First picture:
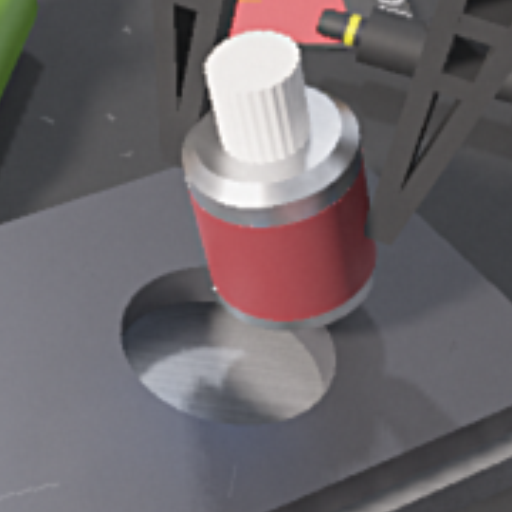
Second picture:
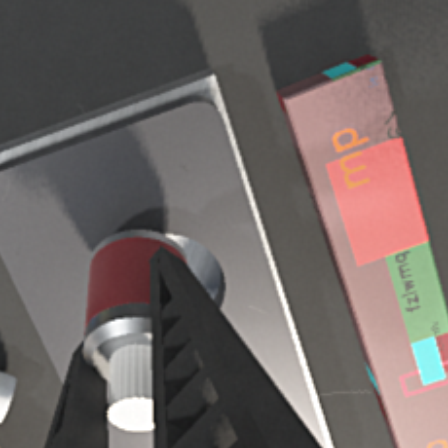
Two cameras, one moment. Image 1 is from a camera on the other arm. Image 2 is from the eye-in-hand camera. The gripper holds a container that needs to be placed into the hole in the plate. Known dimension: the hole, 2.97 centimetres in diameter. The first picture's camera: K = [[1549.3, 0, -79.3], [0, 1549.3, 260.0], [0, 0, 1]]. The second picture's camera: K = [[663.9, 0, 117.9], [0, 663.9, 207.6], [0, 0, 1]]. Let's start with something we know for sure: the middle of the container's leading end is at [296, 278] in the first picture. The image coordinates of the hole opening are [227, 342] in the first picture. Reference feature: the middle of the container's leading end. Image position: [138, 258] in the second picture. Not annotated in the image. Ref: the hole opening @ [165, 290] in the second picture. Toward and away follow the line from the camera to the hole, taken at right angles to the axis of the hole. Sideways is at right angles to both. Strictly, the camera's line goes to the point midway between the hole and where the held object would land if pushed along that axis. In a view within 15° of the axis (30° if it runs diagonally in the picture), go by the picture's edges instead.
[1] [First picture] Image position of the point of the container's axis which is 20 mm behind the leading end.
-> [275, 178]
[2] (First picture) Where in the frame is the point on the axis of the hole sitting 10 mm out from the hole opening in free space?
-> [240, 291]
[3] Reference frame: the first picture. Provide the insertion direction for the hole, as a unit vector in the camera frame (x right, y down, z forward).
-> [-0.04, 0.71, 0.70]
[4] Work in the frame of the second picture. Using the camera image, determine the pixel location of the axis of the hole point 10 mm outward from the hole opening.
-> [167, 311]
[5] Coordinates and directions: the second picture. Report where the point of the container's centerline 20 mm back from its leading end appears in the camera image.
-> [138, 328]
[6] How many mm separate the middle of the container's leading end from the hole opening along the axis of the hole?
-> 4.9 mm
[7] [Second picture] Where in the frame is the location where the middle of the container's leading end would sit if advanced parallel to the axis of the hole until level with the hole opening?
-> [138, 249]
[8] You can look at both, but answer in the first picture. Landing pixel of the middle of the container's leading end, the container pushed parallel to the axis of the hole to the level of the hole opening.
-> [289, 302]
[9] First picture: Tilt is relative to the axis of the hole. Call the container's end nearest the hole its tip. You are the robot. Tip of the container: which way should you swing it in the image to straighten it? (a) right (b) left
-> b
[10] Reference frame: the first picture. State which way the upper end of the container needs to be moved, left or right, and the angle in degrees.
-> Right, 18 degrees
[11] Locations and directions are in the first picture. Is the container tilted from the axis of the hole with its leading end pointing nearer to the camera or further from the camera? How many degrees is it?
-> further, 8°
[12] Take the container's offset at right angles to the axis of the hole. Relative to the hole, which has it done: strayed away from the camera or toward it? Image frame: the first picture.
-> away
